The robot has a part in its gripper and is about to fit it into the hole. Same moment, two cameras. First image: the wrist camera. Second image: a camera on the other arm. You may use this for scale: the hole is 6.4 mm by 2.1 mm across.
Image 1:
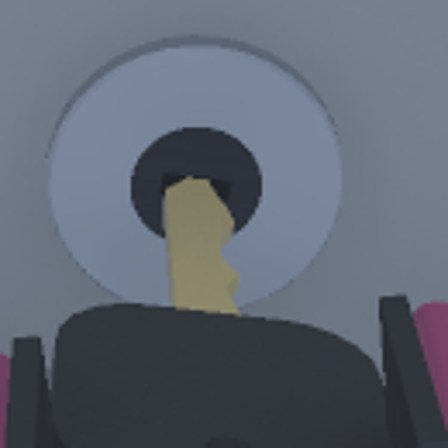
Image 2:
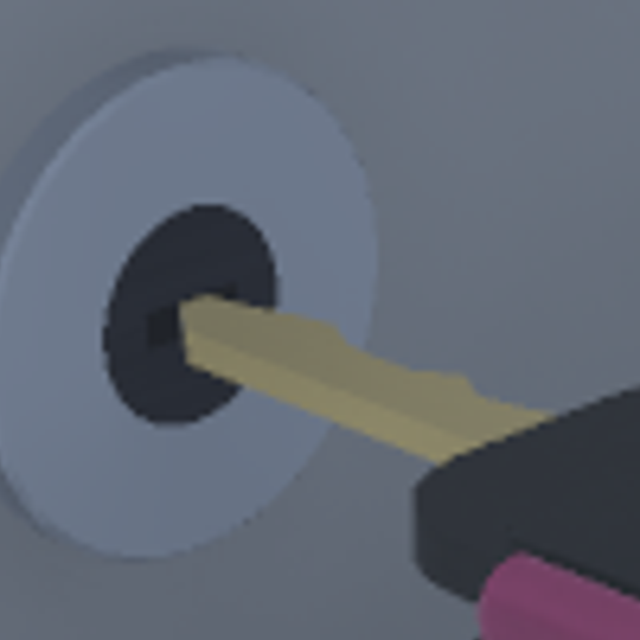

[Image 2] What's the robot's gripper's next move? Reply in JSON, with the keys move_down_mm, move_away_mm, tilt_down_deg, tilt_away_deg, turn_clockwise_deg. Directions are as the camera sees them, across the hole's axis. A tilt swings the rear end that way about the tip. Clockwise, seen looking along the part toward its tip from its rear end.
{"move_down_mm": 0.0, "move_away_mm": 0.0, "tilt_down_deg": 0, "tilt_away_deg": 0, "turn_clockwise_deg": 0}
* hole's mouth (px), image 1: [196, 187]
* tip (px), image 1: [196, 187]
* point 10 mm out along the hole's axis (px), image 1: [201, 237]
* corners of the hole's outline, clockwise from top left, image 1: [163, 172], [232, 181], [228, 201], [160, 193]
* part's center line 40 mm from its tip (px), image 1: [222, 424]
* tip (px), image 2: [193, 316]
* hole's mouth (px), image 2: [191, 315]
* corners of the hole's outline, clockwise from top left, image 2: [144, 313], [236, 281], [237, 318], [146, 350]
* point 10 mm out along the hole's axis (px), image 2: [319, 366]
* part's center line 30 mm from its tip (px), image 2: [601, 474]
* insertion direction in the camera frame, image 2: [-0.67, -0.31, 0.67]
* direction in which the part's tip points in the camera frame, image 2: [-0.67, -0.31, 0.67]
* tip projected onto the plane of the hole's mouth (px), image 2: [191, 315]
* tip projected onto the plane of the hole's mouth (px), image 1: [196, 187]
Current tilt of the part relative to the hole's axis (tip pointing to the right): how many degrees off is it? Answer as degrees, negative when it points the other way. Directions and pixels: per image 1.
0
